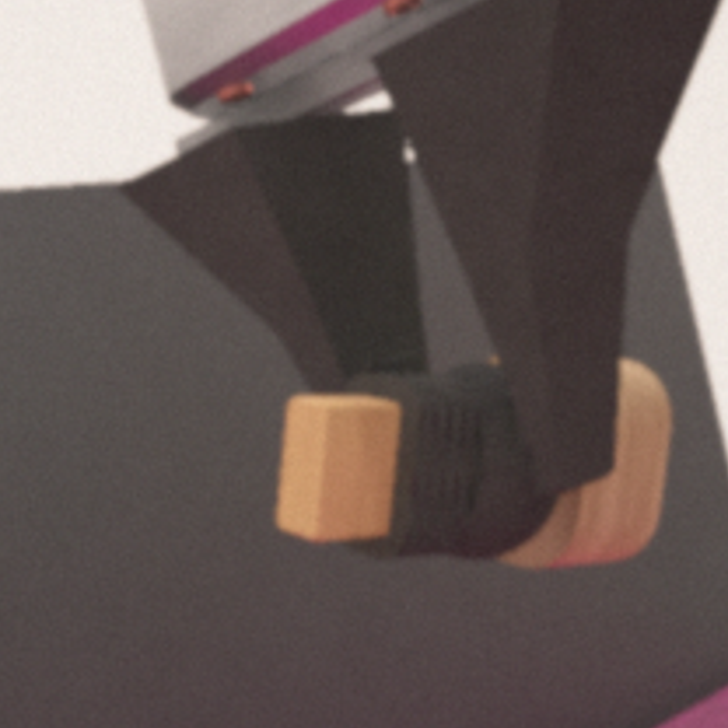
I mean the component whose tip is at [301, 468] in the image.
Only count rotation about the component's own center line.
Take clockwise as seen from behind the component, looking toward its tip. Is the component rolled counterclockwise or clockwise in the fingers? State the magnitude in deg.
Counterclockwise, 17 degrees

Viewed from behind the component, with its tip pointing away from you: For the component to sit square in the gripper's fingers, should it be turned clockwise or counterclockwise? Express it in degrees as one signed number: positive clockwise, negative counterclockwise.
17

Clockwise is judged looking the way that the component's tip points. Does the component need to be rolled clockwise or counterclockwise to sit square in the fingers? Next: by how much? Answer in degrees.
Clockwise, 17 degrees

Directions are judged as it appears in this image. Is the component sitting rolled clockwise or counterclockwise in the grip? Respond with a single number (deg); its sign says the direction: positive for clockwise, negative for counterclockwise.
17
